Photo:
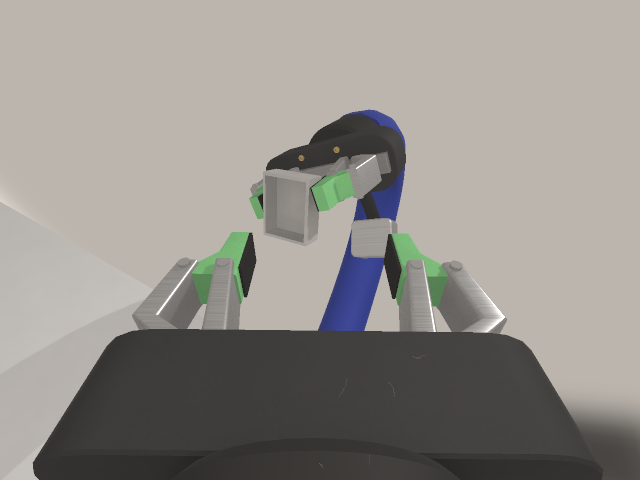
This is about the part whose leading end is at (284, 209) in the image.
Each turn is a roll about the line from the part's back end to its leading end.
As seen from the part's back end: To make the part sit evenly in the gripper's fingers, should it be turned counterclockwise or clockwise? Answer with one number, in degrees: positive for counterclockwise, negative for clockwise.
-17.6
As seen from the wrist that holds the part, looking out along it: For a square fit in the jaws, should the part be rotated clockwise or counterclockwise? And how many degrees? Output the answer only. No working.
17.6° clockwise
